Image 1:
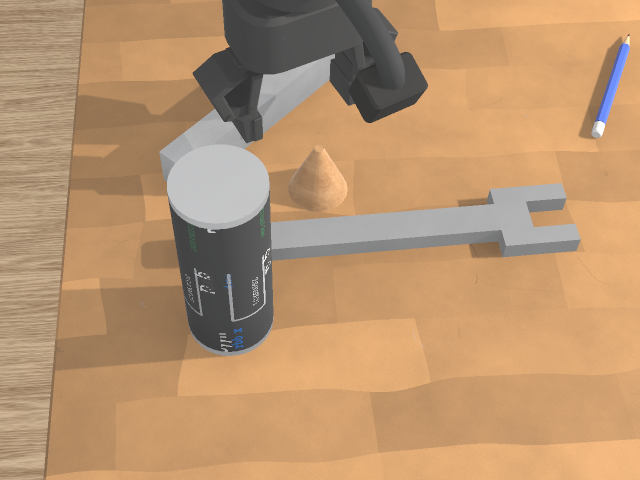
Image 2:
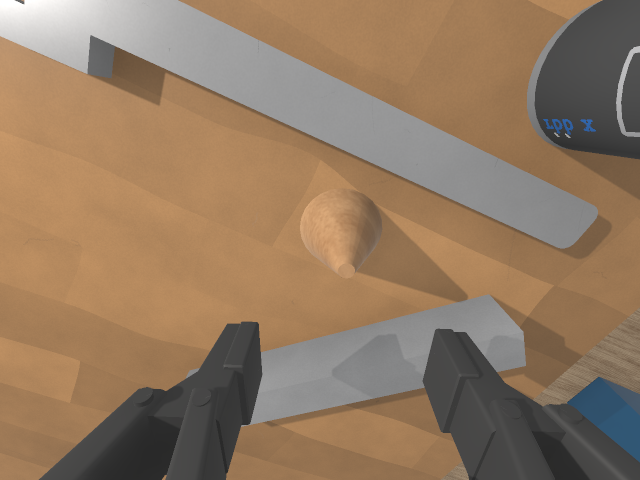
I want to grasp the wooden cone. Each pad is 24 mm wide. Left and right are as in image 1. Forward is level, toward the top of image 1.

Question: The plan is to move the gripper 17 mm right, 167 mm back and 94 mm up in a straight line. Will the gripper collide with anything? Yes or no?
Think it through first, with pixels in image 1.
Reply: Path of the gripper's tip: [297, 109] to [327, 224]
Height above the table: 51 mm to 145 mm
After 74 mm, a finger hits the can at [215, 145].
Answer: Yes
